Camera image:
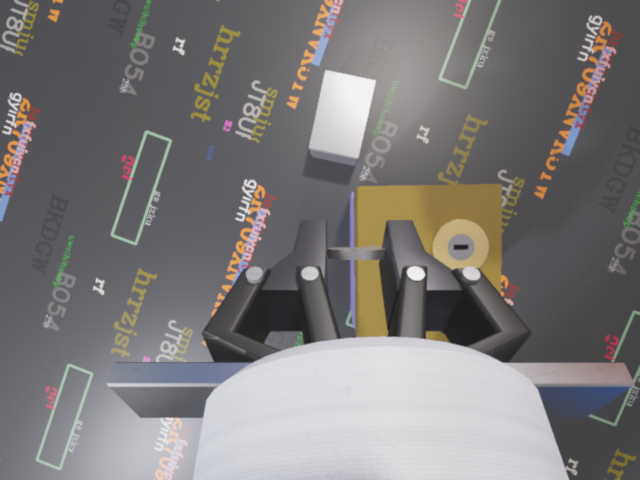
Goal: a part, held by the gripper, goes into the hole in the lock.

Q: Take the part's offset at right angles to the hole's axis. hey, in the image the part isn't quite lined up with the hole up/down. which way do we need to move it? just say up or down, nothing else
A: down
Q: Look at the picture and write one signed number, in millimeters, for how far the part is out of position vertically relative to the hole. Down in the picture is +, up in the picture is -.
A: -1.3 mm
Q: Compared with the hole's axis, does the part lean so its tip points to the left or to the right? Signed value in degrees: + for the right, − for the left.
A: +15
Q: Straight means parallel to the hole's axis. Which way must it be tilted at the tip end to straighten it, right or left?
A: left
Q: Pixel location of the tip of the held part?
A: (375, 248)
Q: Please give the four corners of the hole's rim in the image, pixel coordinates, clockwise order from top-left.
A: (453, 244), (468, 244), (468, 249), (453, 249)
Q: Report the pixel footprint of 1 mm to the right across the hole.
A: 2.1
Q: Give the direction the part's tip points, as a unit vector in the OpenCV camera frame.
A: [0.31, -0.04, 0.95]
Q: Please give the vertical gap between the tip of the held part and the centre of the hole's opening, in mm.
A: 33.8 mm
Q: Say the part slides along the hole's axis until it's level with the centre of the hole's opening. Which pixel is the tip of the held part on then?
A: (369, 244)
